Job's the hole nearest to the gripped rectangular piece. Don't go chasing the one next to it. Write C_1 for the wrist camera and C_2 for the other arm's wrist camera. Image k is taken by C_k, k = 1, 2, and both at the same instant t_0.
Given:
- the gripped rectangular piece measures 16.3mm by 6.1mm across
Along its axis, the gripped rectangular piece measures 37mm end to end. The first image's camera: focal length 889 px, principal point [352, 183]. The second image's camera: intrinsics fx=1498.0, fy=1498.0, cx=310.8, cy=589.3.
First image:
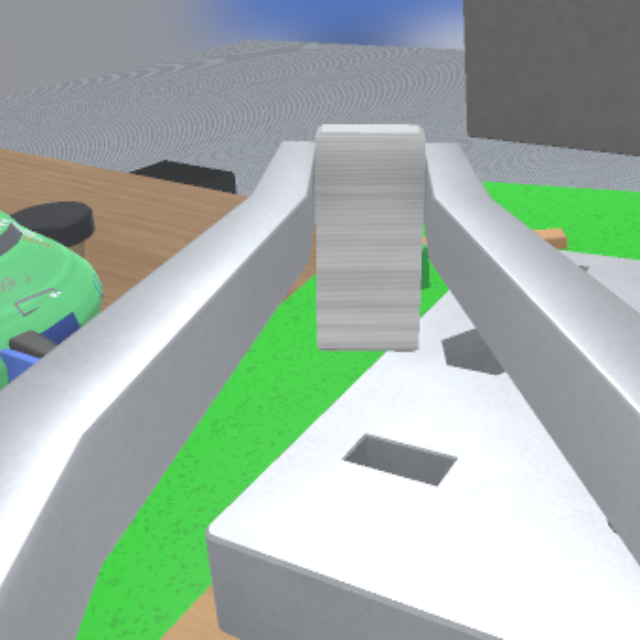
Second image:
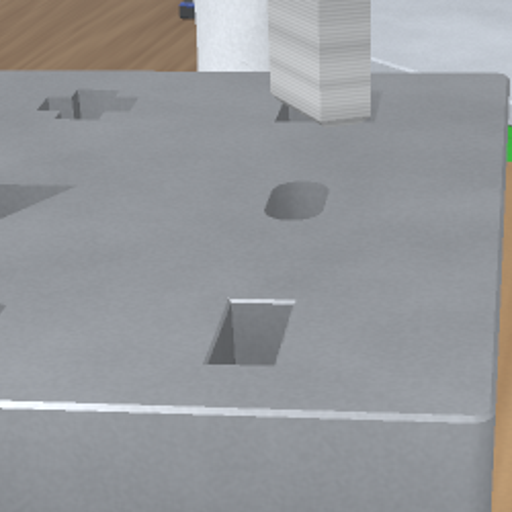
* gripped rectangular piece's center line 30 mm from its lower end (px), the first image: [369, 170]
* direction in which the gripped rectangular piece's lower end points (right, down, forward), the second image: [0.02, 0.86, 0.51]
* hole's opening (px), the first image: [399, 458]
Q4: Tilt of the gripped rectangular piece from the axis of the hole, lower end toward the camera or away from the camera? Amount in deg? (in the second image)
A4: toward, 5°
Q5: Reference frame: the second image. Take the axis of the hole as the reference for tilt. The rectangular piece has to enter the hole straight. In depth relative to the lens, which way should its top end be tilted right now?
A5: Toward the lens
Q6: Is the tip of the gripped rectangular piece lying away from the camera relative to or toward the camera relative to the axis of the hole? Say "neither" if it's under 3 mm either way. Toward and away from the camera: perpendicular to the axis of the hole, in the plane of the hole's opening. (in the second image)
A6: neither
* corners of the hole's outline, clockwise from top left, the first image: [365, 434], [455, 458], [436, 484], [343, 458]
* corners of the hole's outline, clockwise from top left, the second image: [231, 299], [293, 301], [273, 364], [206, 362]
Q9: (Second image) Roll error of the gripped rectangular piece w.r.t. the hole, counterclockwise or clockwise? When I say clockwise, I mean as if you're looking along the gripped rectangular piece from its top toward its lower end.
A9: counterclockwise
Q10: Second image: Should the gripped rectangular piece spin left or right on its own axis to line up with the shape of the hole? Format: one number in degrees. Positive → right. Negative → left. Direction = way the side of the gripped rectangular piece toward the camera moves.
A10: -29
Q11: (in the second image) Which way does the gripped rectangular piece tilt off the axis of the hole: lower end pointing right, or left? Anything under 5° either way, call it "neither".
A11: neither
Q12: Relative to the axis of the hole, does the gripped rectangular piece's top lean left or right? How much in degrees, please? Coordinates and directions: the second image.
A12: right, 1°
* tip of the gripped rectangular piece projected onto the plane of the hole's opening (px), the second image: [325, 330]
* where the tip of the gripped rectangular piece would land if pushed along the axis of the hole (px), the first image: [378, 489]
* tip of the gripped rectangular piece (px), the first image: [367, 344]
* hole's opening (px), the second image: [251, 330]
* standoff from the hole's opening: 28.0 mm
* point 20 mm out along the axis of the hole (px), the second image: [242, 179]
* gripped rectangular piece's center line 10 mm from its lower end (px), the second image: [317, 23]
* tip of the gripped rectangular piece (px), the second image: [319, 112]
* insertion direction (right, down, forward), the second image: [0.03, 0.82, 0.58]
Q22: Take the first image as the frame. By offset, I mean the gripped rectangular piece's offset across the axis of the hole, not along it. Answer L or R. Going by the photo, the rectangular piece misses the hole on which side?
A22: L
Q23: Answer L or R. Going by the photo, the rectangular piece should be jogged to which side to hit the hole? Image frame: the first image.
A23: R
